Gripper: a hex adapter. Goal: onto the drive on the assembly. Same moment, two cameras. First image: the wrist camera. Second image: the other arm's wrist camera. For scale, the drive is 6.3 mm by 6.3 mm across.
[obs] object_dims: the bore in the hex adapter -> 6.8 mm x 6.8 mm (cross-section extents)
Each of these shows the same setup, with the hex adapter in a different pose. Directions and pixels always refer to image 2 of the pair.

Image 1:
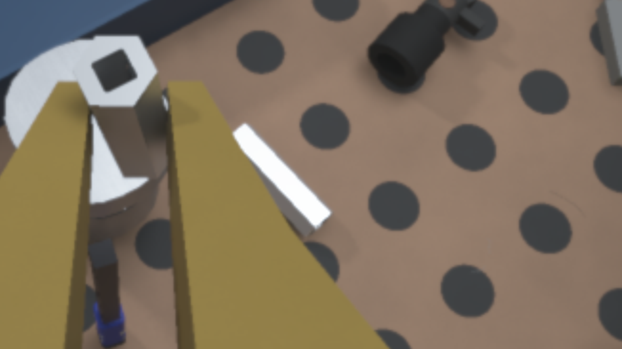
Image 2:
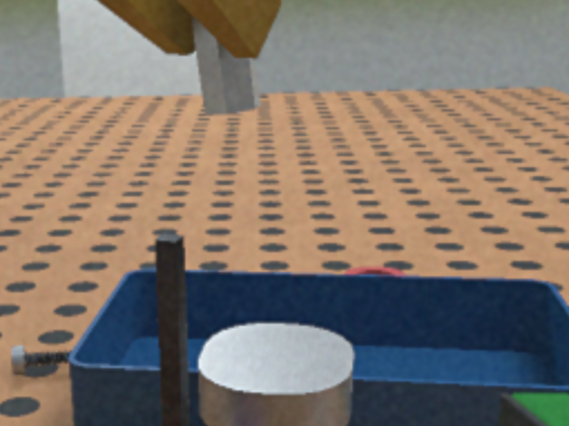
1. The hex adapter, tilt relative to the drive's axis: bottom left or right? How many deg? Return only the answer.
Right, 7°
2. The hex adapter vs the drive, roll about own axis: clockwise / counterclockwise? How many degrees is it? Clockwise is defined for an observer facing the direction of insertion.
Counterclockwise, 8°
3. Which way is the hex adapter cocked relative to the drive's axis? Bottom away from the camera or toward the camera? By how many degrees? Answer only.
Toward, 2°
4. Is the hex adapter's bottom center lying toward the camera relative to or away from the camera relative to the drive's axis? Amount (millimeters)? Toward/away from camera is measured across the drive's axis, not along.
Away, 6.1 mm
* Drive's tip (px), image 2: [169, 237]
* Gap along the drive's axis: 32.7 mm

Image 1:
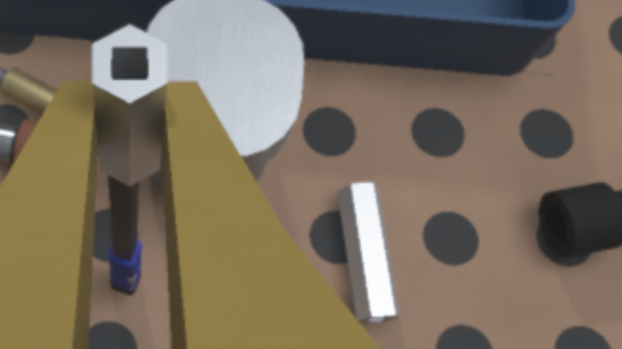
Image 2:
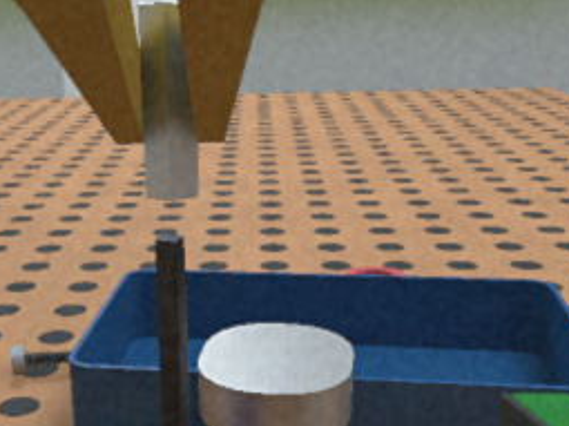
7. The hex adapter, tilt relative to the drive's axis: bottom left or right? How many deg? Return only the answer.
0°
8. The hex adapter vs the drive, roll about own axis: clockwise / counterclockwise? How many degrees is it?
Counterclockwise, 19°
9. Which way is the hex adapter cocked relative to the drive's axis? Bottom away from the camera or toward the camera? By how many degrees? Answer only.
0°
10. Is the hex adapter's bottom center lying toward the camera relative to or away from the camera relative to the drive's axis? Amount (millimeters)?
Toward, 1.6 mm
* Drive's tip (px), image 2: [169, 237]
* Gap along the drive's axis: 12.4 mm

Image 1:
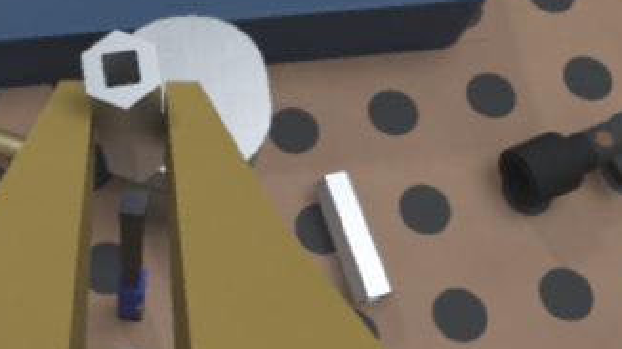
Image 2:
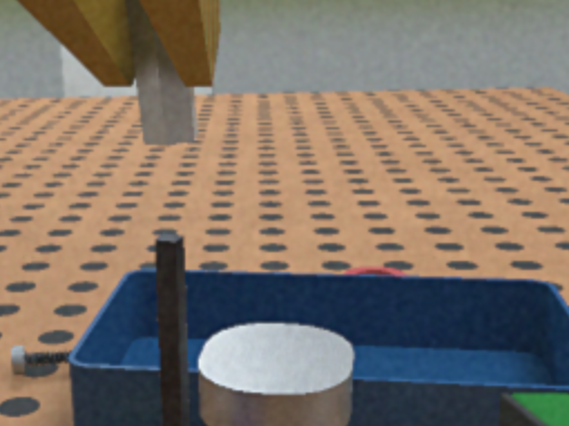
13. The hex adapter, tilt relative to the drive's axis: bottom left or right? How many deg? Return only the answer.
Right, 5°
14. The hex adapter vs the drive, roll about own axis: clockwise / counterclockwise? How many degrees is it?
Counterclockwise, 15°
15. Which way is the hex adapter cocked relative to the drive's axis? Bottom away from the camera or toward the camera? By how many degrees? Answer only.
Away, 2°
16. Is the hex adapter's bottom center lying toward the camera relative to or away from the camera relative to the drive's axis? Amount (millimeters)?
Away, 3.2 mm
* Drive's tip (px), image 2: [169, 237]
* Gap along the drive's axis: 26.1 mm

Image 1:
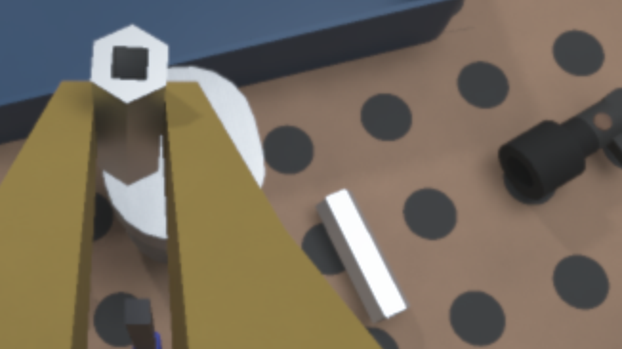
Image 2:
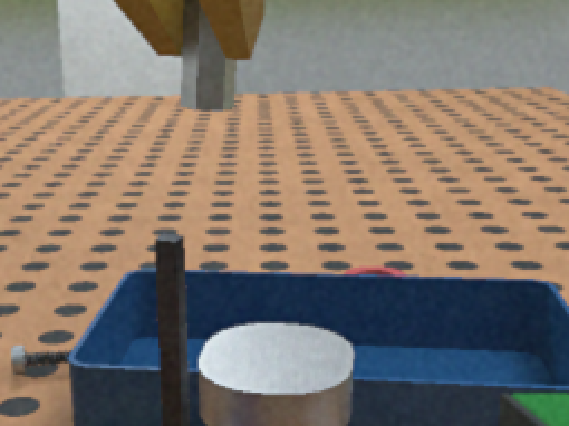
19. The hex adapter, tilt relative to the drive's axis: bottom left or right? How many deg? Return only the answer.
Left, 3°
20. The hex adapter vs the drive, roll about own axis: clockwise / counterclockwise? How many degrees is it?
Clockwise, 4°
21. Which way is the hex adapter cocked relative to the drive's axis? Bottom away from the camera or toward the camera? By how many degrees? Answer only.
Toward, 2°
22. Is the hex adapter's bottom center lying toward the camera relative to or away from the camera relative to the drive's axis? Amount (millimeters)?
Away, 29.1 mm
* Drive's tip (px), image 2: [169, 237]
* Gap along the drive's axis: 30.1 mm

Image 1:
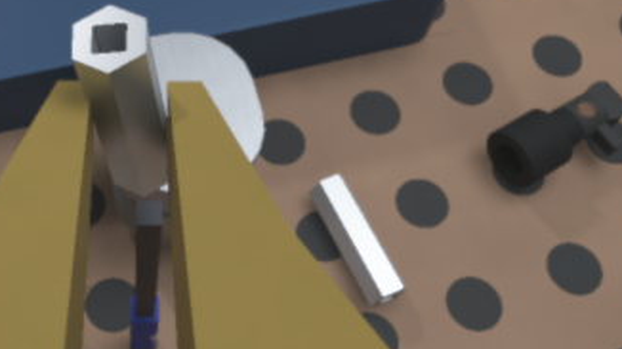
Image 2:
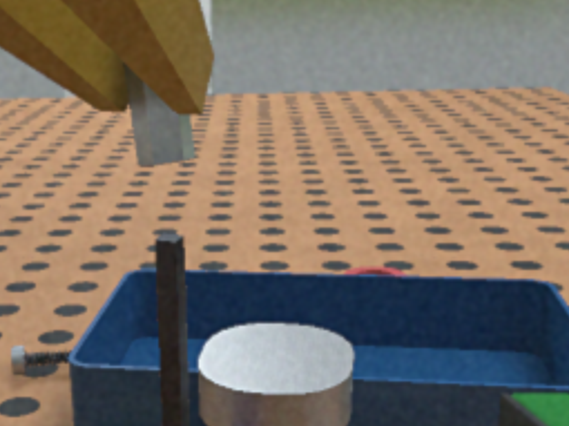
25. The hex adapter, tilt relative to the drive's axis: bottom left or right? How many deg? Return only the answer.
Right, 6°
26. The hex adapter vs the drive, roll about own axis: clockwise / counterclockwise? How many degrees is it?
0°
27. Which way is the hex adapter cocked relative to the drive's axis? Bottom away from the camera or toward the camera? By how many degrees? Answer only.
Toward, 8°
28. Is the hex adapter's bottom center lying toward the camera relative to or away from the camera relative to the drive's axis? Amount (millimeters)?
Away, 3.5 mm
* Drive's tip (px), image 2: [169, 237]
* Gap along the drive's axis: 19.9 mm
